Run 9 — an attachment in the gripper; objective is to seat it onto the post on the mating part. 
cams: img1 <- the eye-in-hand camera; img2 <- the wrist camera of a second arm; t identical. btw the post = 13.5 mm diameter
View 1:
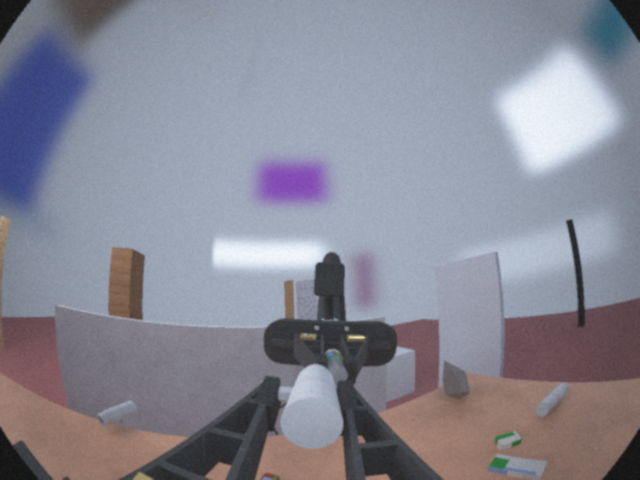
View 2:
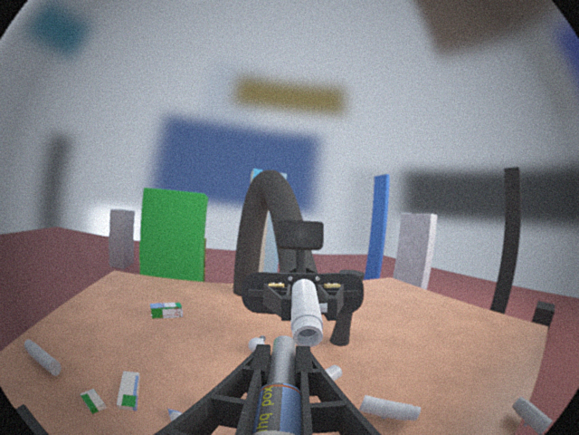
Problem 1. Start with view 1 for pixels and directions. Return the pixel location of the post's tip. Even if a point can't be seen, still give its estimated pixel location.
(337, 375)
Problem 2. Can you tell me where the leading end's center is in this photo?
(315, 378)
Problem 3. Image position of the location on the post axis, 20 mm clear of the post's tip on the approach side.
(339, 383)
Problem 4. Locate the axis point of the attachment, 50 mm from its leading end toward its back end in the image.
(313, 403)
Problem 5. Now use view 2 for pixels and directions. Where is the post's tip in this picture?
(284, 343)
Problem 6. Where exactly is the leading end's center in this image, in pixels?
(307, 337)
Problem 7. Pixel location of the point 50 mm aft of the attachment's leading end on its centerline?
(304, 301)
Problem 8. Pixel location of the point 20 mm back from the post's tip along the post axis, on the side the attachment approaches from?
(285, 325)
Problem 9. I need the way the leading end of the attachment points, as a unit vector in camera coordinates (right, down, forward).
[-0.02, 0.08, -1.00]
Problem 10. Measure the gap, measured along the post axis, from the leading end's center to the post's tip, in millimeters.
7.3 mm
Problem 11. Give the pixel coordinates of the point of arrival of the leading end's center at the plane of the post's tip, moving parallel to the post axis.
(308, 344)
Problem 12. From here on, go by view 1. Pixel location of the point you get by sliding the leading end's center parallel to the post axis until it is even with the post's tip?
(316, 375)
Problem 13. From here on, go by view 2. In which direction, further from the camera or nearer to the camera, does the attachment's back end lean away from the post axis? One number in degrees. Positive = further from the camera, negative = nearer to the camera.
0
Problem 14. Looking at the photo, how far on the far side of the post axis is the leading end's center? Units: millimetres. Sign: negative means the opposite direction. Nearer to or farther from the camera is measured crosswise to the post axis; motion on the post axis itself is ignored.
0.7
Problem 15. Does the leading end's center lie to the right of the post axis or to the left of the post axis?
Right
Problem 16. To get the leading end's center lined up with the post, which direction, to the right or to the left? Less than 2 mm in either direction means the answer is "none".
Left
